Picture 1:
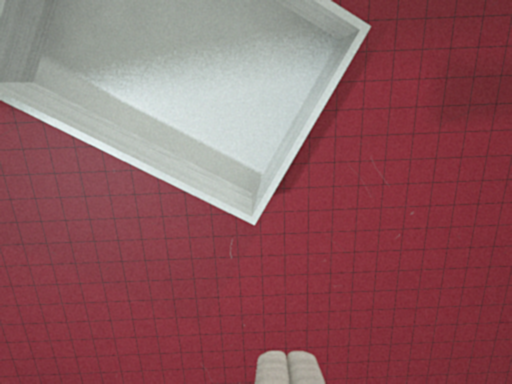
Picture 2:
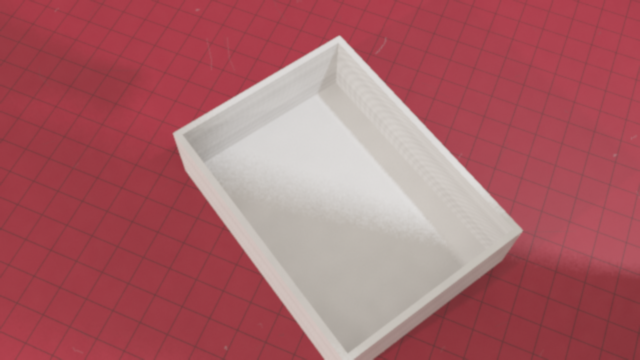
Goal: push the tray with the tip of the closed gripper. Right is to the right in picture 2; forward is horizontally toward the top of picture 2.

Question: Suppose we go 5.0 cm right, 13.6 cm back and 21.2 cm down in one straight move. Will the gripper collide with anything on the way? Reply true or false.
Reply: true
